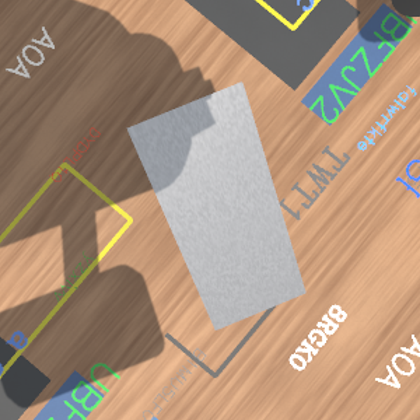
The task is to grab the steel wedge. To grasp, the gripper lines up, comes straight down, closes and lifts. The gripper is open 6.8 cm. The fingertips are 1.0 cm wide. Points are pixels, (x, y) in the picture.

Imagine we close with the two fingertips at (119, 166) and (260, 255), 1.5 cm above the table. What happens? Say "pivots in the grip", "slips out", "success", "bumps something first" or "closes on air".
bumps something first
